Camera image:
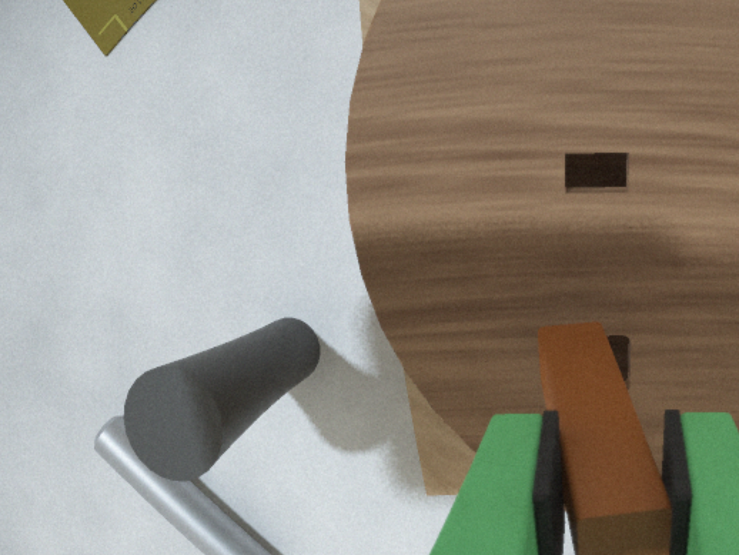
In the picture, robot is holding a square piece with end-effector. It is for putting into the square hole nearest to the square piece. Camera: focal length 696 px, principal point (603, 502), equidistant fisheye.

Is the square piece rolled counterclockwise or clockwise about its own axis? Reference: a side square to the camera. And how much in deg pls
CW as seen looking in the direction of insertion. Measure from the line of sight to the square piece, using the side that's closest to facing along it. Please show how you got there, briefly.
Across its tip, its midline runs from (539, 355) to (602, 349)
Square to the camera, that would run from (540, 361) to (601, 344)
So it's rolled about 12° clockwise
So: 12 degrees clockwise
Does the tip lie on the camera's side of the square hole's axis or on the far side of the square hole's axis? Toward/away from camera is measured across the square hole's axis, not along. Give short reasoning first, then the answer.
Tip at (571, 352), square hole at (597, 365)
Gap along the axis ≈ 7.5 mm
Pushed straight in, it lands at (569, 332)
Its miss has a component of 36.0 px towards the camera
Scale that way ≈ 5.28 px/mm
Offset = 36.0 / 5.28 = 6.8 mm
So: Camera's side
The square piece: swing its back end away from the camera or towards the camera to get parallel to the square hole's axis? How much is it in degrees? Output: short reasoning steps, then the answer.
Tip at (571, 352)
30 mm back along its center line: (602, 466)
If it were straight, that would be at (577, 468)
The difference has a component of 1.5 px away from the camera
At about 6.64 px/mm, that's 1.5 / 6.64 = 0.2 mm
Its back end leans asin(0.2 / 30) = 0° that way
So: 0 degrees
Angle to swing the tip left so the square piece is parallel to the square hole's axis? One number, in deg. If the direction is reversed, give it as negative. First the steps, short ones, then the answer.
Tip at (571, 352)
30 mm back along its center line: (602, 466)
If it were straight, that would be at (577, 468)
The difference has a component of 25.7 px right
At about 8.31 px/mm, that's 25.7 / 8.31 = 3.1 mm
Its back end leans asin(3.1 / 30) = 6° that way, so its tip points left
So: -6
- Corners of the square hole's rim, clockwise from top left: (562, 336), (631, 335), (629, 393), (564, 395)
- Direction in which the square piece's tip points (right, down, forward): [-0.17, -0.63, 0.76]
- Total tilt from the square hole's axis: 6 degrees
